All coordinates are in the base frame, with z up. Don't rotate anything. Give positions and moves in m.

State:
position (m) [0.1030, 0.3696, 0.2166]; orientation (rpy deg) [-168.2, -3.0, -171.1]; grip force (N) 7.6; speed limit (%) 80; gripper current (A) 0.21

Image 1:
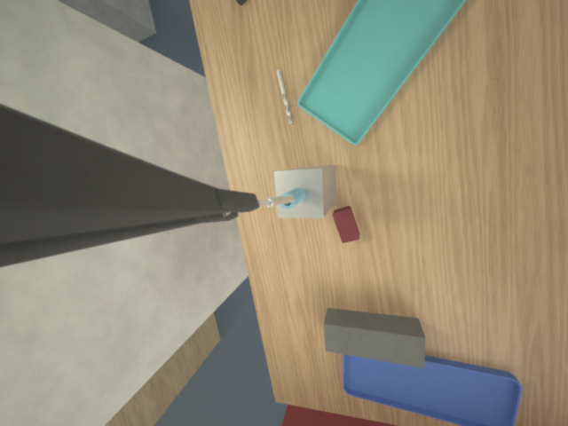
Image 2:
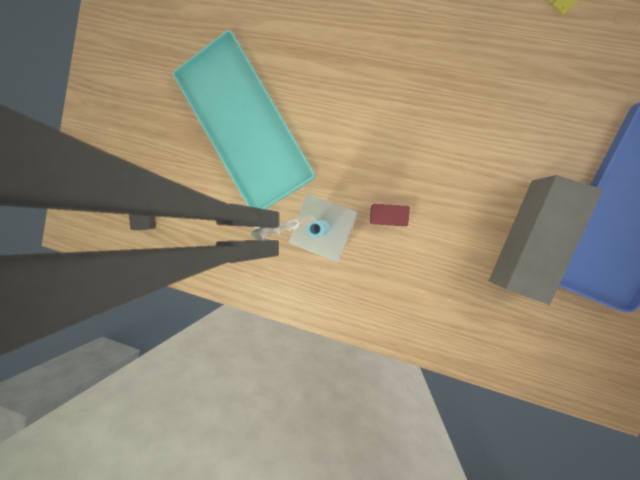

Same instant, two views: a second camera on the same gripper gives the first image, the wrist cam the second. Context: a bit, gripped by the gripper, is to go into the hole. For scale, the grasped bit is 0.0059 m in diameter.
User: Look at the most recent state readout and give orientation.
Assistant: [-168.2, -3.0, -171.1]
